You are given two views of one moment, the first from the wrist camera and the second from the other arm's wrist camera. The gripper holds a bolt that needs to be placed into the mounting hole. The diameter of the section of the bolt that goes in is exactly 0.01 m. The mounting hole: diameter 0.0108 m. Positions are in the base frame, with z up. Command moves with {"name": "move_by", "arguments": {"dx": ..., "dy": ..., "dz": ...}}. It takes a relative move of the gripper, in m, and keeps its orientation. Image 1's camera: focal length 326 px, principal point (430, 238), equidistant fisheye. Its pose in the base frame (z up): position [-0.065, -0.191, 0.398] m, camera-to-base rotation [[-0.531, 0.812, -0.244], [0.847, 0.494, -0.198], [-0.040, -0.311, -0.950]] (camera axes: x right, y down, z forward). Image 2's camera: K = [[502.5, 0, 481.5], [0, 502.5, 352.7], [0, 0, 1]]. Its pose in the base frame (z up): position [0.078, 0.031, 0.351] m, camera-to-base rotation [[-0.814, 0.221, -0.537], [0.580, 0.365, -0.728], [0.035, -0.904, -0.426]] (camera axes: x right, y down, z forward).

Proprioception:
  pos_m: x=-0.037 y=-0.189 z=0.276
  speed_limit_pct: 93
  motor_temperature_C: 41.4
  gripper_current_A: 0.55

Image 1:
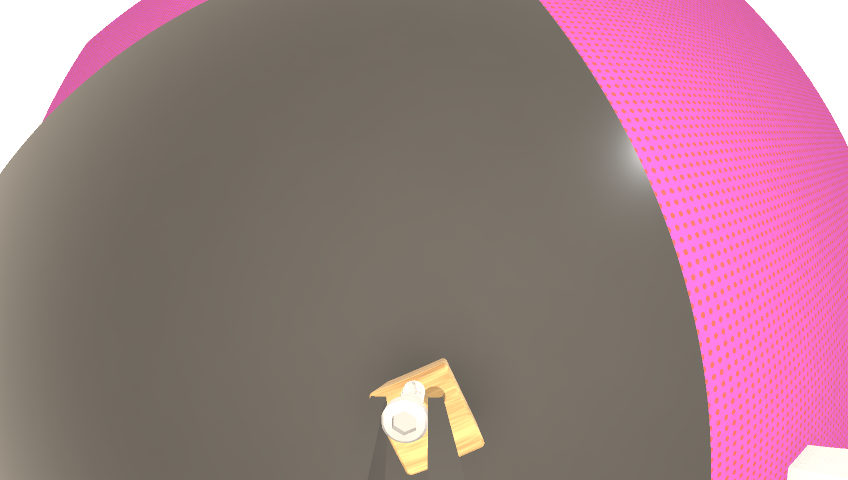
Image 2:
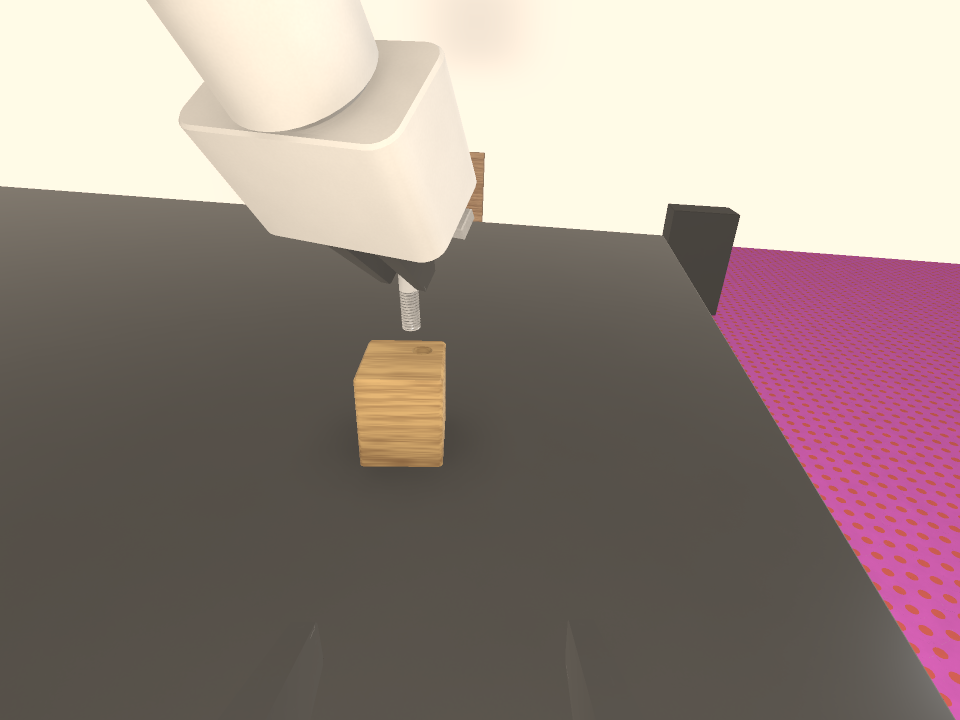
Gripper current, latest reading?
0.55 A

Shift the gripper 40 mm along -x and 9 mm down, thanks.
{"name": "move_by", "arguments": {"dx": -0.040, "dy": 0.000, "dz": -0.009}}
